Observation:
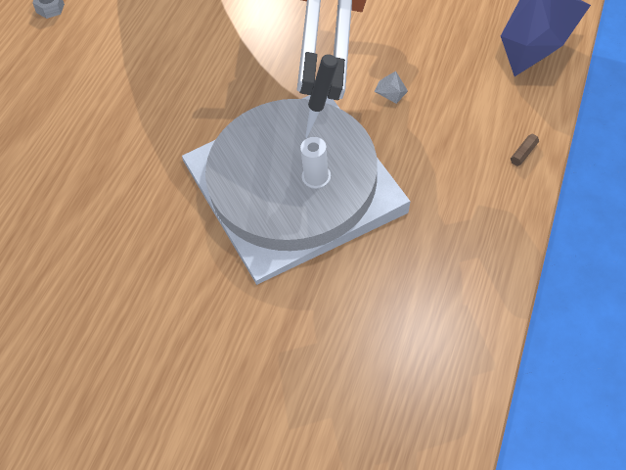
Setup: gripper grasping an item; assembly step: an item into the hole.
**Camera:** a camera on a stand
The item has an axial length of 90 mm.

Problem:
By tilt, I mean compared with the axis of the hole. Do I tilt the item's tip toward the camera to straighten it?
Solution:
Yes.
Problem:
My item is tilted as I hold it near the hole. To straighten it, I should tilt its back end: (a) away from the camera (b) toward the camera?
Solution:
a
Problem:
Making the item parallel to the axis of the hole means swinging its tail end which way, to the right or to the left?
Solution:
Left
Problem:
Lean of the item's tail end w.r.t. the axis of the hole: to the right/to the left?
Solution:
Right
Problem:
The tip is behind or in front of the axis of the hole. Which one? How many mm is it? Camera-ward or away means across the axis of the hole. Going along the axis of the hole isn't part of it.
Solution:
0.5 mm behind
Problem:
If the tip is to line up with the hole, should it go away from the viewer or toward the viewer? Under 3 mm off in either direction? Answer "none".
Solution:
none
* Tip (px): (306, 137)
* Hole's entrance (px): (313, 147)
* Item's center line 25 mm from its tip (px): (312, 117)
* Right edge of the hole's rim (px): (319, 146)
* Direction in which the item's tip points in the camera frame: [-0.18, 0.48, 0.86]
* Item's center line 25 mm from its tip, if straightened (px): (304, 116)
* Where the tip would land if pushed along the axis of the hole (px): (307, 147)
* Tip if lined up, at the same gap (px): (312, 136)
